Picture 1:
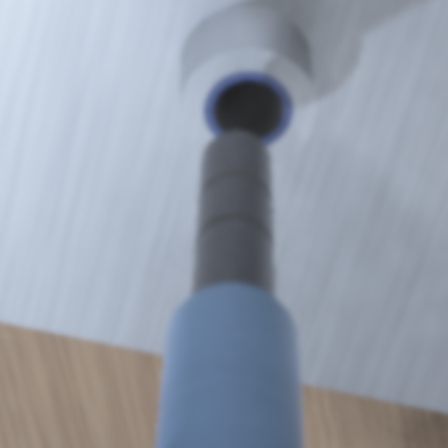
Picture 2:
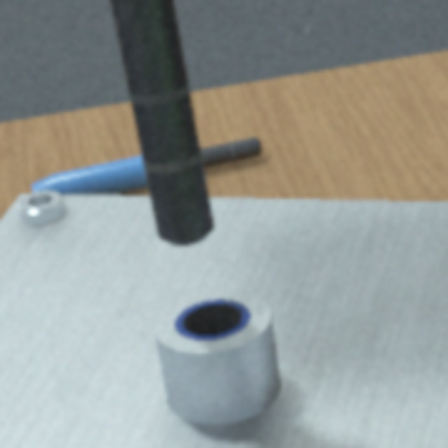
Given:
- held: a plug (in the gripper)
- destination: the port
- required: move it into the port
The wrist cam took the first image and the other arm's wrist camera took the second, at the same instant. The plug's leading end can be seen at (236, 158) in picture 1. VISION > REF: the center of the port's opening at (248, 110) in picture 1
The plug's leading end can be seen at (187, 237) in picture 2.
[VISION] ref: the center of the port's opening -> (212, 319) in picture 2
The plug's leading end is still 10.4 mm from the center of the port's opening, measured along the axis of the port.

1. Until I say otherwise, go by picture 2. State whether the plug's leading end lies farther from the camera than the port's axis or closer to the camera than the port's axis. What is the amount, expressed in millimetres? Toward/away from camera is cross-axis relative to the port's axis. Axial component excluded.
farther, 1.0 mm
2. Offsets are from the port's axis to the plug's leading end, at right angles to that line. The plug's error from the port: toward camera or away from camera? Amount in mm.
Away from camera, 1.0 mm.
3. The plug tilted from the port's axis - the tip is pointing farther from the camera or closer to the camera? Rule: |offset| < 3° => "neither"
closer
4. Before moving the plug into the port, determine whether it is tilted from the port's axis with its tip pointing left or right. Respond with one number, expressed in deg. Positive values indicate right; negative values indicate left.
1
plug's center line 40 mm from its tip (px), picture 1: (230, 426)
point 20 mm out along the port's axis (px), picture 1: (254, 226)
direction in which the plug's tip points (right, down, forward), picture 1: [0.04, -0.32, 0.95]
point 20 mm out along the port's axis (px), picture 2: (186, 161)
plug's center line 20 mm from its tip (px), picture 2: (153, 62)
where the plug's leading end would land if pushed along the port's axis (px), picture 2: (200, 317)
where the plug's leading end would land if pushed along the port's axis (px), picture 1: (234, 102)
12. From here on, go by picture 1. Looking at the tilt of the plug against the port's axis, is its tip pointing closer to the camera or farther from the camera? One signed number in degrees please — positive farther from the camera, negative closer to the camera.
5
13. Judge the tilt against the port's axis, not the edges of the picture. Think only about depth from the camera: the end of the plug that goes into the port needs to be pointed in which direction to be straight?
Toward the camera
